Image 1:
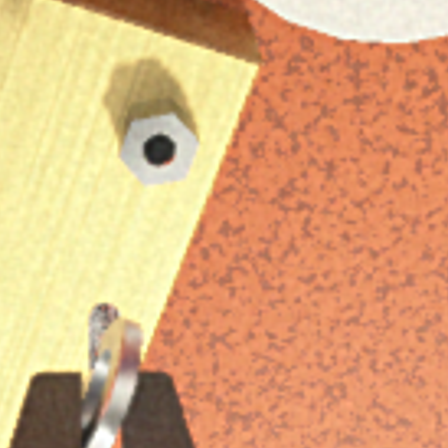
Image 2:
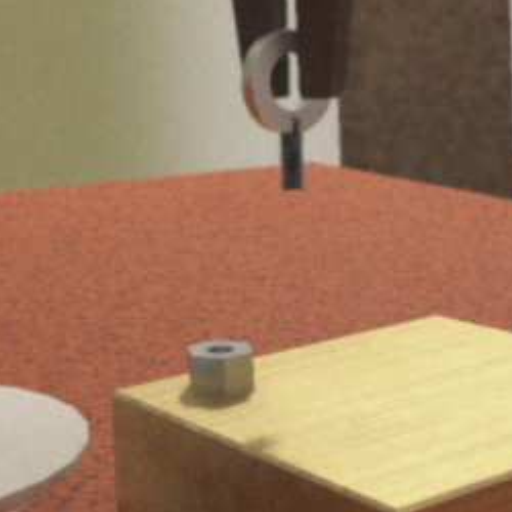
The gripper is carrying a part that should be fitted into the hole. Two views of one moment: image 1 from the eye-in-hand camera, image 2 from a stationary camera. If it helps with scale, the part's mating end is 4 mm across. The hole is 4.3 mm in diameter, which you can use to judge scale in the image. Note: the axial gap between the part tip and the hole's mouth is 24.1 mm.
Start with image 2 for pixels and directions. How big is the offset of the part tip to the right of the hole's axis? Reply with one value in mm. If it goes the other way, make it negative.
13
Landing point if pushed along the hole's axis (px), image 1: (102, 230)
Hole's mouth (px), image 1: (159, 150)
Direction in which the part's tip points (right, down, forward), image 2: [0.05, 1.00, 0.06]
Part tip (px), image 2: (293, 189)

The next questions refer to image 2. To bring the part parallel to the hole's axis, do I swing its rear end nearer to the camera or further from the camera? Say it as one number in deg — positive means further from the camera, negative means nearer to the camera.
0
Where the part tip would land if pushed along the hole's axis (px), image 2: (300, 338)
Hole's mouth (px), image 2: (219, 349)

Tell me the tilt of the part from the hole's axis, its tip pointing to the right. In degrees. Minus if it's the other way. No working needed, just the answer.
-1
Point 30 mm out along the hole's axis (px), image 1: (171, 250)

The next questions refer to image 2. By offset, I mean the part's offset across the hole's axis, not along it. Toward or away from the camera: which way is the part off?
Away from the camera

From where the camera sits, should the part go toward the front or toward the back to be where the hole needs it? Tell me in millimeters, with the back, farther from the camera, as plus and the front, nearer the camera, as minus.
-6 mm
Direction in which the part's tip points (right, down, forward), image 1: [0.00, -0.36, 0.93]
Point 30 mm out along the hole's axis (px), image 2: (210, 160)
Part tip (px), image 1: (104, 315)
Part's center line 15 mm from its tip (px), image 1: (105, 379)
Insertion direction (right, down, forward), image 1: [-0.01, -0.36, 0.93]
